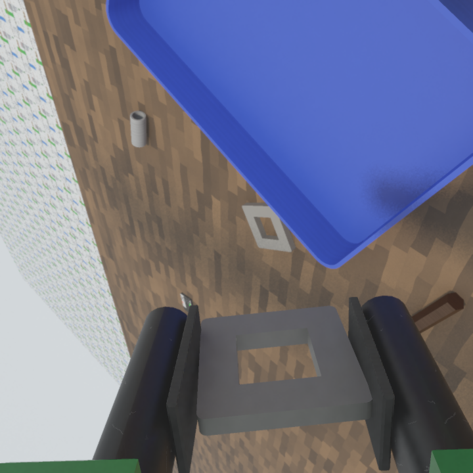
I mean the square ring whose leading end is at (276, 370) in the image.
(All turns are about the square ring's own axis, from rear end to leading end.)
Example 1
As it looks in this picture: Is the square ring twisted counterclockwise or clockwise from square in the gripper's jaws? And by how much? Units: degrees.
Counterclockwise, 4°
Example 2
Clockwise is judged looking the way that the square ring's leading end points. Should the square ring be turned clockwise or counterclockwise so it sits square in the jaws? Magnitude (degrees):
Clockwise, 4°
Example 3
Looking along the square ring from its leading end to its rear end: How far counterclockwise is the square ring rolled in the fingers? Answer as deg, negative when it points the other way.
-4
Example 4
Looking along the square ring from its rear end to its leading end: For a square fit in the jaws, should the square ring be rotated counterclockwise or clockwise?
Clockwise
